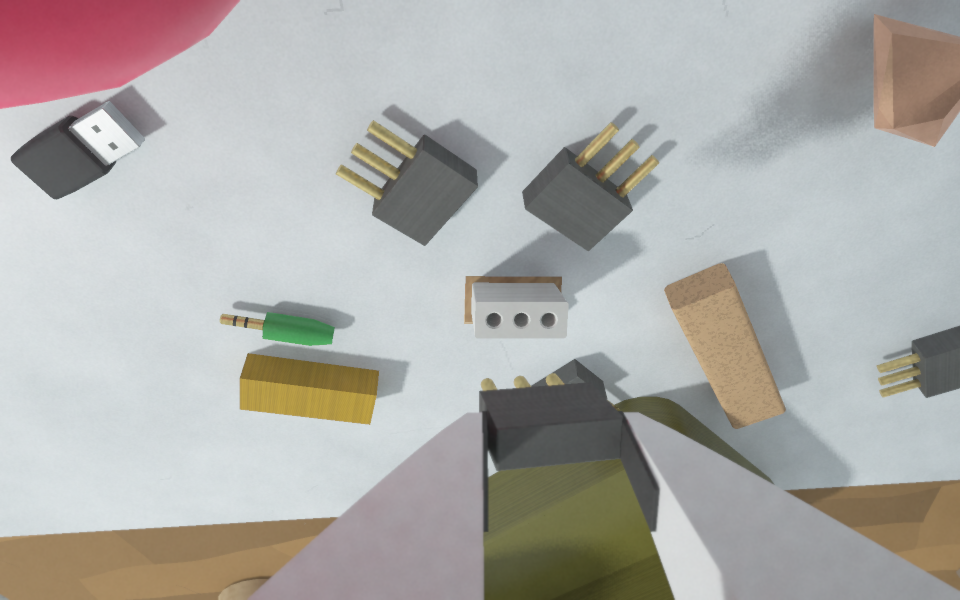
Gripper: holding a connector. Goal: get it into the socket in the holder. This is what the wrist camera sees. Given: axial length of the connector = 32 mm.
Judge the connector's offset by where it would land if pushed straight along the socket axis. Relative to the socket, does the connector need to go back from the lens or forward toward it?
Forward toward the lens, 2.5 mm.
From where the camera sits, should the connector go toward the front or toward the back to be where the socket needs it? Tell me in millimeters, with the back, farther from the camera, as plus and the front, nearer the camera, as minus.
-2.5 mm
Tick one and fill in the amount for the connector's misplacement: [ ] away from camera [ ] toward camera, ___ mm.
Away from camera, 2.5 mm
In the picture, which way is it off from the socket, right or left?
left
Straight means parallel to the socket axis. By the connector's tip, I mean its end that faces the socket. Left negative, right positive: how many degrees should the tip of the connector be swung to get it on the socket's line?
7°
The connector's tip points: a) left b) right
a
